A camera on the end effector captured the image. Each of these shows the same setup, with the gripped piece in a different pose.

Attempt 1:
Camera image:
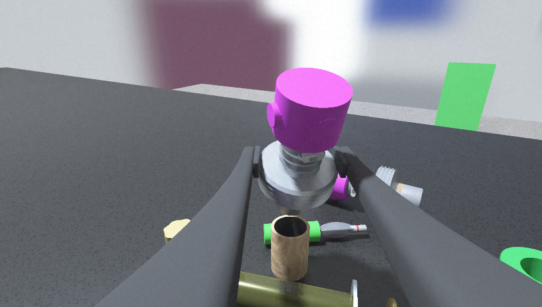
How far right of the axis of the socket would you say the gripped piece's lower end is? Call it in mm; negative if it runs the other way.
-0.2

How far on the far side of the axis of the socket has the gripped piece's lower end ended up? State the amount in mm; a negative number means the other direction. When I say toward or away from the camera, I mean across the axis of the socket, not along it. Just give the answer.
2.4

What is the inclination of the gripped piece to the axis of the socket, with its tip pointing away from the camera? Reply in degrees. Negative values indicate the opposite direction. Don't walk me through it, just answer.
20.3

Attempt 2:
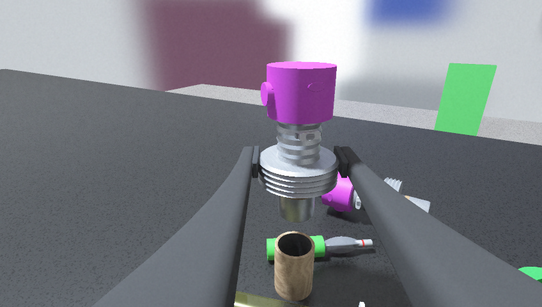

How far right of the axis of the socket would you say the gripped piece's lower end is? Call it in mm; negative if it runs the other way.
0.0

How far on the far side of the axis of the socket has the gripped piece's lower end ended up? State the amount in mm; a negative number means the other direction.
0.0

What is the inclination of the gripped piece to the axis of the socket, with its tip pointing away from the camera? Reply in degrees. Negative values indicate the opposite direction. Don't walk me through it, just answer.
0.0

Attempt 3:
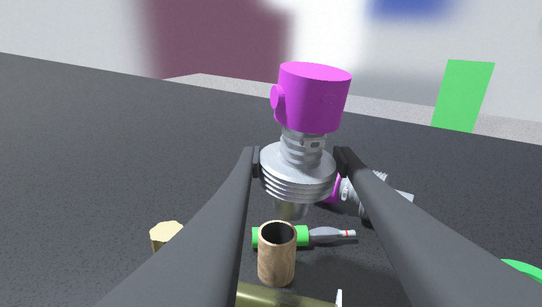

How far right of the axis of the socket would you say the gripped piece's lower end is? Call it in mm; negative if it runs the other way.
5.2

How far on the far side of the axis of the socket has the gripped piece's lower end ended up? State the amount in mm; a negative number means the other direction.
-0.6

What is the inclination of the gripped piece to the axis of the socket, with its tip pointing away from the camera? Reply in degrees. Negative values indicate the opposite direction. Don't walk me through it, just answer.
4.8

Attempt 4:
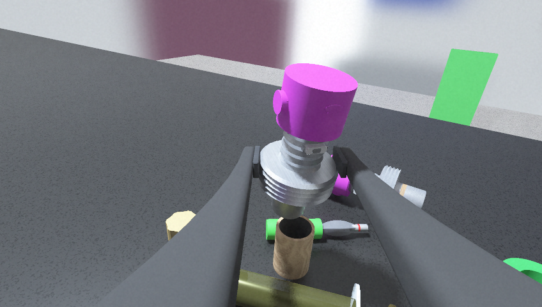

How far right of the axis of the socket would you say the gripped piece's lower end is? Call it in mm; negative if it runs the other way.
-5.0

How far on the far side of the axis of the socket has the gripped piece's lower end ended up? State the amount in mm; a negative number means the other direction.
-0.9

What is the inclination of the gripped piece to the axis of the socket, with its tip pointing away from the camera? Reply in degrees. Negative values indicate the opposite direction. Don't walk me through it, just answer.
6.9

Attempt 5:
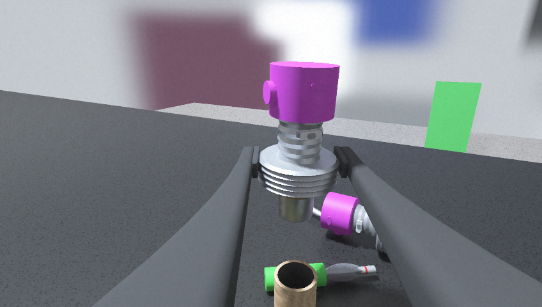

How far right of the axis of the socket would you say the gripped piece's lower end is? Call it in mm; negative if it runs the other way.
-1.3

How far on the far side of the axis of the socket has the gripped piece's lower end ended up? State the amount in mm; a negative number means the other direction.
10.4

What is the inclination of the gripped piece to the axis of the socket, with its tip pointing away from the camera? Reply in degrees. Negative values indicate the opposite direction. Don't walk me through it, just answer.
2.5

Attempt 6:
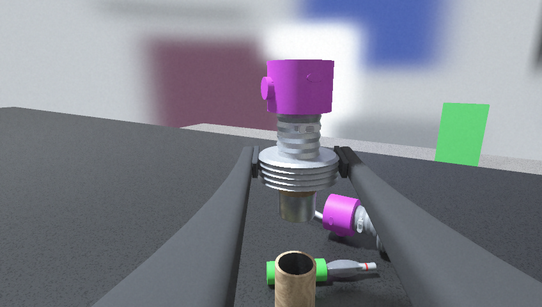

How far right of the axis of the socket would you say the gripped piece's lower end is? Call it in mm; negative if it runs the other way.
-0.1

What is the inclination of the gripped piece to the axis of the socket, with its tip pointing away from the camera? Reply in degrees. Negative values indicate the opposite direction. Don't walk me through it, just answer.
0.0

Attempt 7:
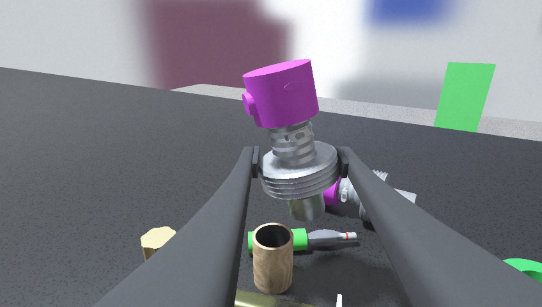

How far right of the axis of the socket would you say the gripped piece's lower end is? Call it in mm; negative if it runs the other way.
16.0

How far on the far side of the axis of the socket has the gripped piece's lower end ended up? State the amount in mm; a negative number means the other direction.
3.0

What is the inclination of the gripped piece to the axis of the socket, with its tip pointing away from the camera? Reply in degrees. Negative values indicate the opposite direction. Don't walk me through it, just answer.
1.1

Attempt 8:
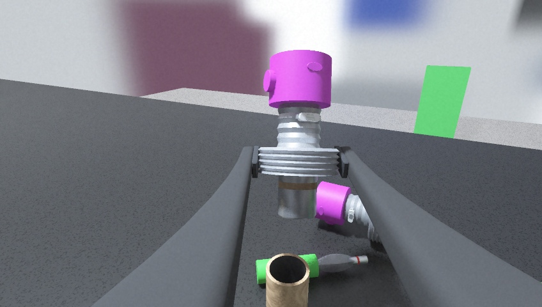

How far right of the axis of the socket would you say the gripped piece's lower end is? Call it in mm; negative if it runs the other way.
3.2

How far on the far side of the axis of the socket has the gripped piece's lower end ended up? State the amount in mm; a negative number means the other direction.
3.6

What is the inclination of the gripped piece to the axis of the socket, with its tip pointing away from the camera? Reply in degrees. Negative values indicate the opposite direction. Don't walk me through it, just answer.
-21.7
